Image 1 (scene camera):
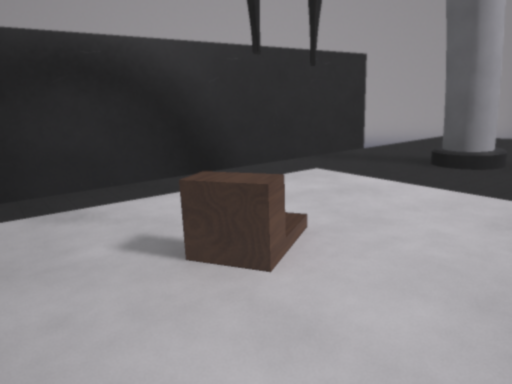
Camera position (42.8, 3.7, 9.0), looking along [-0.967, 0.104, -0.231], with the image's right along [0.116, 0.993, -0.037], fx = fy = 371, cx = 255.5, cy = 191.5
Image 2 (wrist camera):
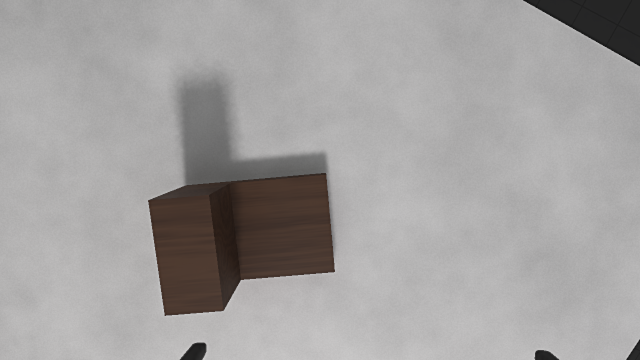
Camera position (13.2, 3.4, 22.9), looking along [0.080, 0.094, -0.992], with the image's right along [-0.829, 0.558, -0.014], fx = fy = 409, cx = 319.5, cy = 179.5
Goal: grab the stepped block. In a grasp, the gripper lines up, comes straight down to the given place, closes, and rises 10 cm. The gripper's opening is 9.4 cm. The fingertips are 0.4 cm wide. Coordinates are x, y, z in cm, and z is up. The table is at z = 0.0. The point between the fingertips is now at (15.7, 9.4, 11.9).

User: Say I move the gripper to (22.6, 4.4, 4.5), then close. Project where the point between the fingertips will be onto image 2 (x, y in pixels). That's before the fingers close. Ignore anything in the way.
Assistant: (171, 260)

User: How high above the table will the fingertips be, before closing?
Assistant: 4.5 cm

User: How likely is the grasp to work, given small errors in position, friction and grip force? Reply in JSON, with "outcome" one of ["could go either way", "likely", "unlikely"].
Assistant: {"outcome": "likely"}

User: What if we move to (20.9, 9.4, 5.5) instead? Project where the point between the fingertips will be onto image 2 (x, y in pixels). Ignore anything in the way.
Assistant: (258, 335)

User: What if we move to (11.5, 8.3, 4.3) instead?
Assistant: (415, 196)

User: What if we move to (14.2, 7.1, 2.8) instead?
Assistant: (350, 201)

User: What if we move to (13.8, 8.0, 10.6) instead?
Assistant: (393, 265)

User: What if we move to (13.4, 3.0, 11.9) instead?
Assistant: (310, 123)

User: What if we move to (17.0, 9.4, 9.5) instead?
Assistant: (329, 335)

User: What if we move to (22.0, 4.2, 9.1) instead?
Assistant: (131, 286)
